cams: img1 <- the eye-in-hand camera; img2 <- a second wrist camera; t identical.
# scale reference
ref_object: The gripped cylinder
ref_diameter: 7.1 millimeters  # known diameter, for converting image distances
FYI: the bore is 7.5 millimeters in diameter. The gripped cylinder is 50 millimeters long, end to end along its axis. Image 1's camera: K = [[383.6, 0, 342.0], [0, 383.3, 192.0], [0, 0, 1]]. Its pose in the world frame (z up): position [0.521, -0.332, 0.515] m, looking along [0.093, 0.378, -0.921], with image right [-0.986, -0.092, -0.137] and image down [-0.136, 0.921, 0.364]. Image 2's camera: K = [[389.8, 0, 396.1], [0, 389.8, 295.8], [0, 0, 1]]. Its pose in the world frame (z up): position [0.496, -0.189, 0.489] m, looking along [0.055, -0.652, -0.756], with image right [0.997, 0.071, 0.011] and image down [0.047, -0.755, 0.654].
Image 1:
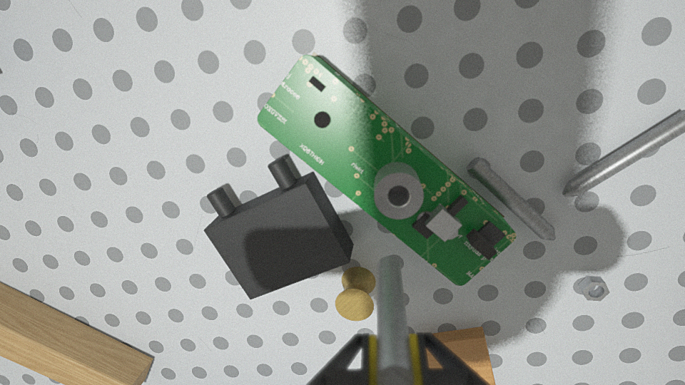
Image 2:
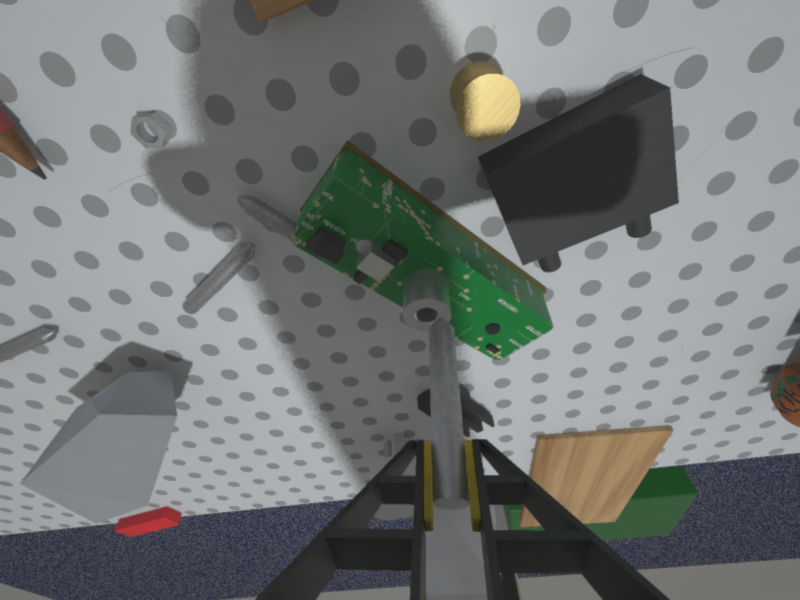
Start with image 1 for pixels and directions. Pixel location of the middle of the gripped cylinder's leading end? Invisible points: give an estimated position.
(388, 259)

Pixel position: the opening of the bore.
(398, 196)

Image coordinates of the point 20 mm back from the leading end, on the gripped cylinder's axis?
(390, 295)

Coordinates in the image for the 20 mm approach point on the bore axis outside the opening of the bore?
(402, 218)

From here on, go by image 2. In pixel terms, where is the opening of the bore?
(426, 315)

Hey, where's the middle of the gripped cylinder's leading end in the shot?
(440, 319)

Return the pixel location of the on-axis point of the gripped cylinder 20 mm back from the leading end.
(444, 377)

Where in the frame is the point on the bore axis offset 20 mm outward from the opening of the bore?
(428, 363)

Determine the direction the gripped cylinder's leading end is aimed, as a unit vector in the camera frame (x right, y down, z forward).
[0.04, -0.70, 0.71]

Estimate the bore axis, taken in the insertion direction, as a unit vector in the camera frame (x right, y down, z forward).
[0.04, -0.70, 0.71]

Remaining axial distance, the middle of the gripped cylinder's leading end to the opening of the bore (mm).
16.0 mm

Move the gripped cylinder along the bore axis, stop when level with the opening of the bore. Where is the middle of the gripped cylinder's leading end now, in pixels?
(438, 281)

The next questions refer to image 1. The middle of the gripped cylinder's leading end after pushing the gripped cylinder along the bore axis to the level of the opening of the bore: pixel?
(387, 238)

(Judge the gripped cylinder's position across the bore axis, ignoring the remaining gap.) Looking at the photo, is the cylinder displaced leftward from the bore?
Yes

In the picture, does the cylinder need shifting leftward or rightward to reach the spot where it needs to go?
It needs shifting rightward.

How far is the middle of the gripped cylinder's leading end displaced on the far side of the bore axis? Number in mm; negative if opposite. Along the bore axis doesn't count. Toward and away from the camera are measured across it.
15.4

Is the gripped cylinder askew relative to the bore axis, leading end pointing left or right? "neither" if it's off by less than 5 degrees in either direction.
neither

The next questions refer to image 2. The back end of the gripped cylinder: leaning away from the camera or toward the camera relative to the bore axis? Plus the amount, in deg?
0 degrees
